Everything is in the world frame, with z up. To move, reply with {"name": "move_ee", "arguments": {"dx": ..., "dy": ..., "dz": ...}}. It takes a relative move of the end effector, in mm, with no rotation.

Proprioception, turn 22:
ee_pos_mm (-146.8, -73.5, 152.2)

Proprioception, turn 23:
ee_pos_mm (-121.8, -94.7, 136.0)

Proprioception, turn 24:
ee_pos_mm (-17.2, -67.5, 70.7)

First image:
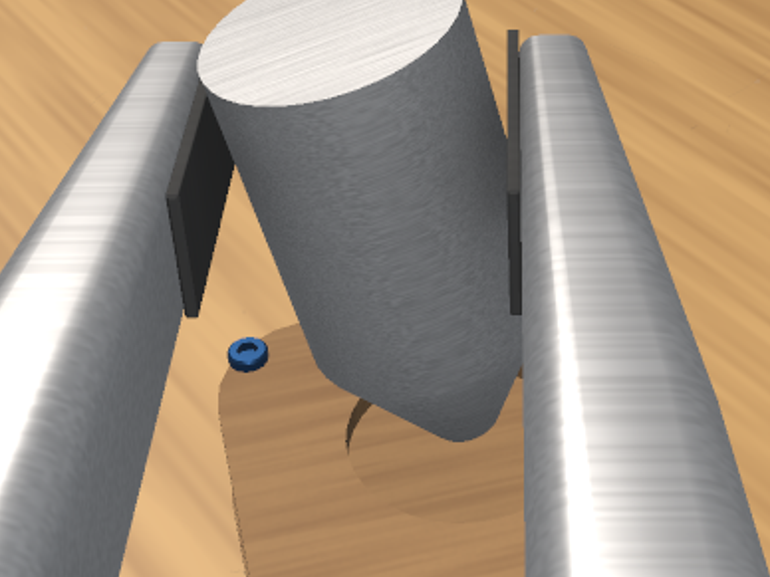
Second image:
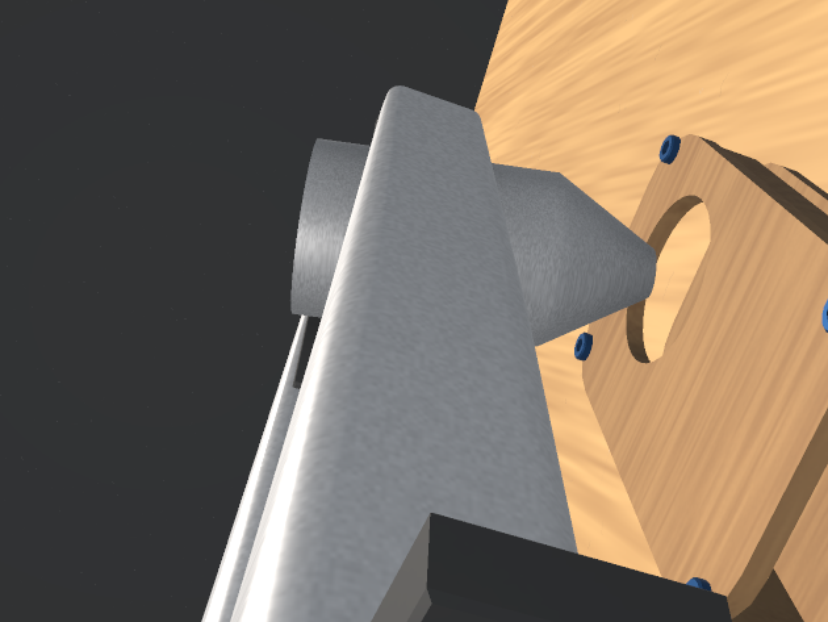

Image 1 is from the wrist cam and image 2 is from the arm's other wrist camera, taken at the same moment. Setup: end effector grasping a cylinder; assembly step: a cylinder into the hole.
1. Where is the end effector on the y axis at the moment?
-67.5 mm
